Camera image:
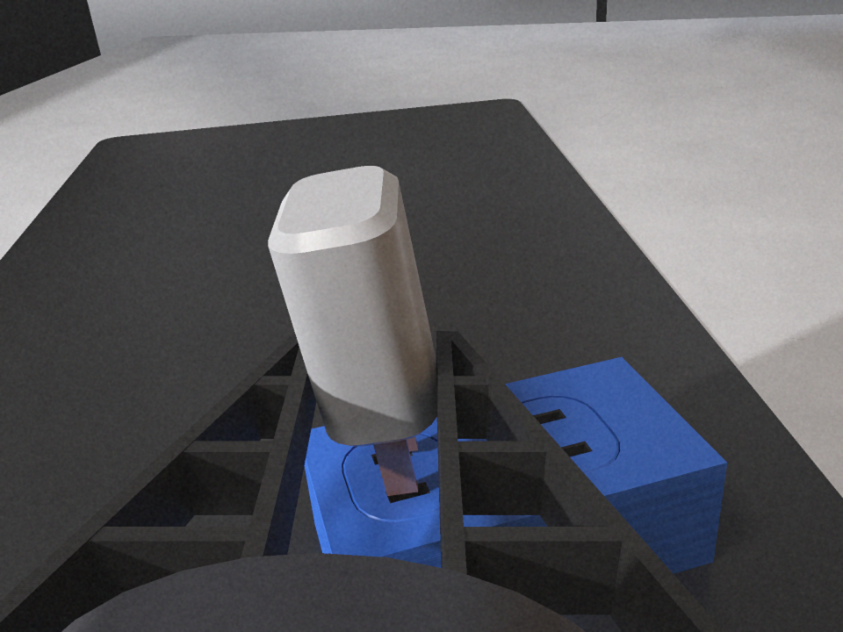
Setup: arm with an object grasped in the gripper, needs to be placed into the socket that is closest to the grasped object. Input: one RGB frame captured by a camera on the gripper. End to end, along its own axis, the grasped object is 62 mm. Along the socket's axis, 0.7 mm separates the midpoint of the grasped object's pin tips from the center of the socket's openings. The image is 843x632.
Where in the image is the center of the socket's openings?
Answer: (399, 473)
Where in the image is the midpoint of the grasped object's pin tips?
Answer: (403, 471)
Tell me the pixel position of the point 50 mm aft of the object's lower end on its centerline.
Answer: (349, 261)
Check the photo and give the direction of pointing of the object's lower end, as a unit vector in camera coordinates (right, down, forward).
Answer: [0.18, 0.84, 0.51]
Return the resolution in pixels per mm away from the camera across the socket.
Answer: 3.1
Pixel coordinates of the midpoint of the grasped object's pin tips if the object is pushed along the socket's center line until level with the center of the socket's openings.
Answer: (403, 473)
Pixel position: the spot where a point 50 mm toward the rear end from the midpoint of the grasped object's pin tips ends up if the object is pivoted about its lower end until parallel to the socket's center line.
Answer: (380, 254)
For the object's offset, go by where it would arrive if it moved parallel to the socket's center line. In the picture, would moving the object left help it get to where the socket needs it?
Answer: Yes
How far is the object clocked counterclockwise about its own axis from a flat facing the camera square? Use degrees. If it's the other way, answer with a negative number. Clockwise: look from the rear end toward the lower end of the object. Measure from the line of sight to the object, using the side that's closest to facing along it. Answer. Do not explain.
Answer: -10
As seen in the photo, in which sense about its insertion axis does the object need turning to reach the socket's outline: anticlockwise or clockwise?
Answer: anticlockwise
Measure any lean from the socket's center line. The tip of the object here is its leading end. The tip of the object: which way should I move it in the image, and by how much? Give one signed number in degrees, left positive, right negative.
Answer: 6°
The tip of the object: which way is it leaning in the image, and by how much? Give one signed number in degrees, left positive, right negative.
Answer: -6°
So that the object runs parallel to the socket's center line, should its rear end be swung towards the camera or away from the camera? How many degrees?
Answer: Away, 1°
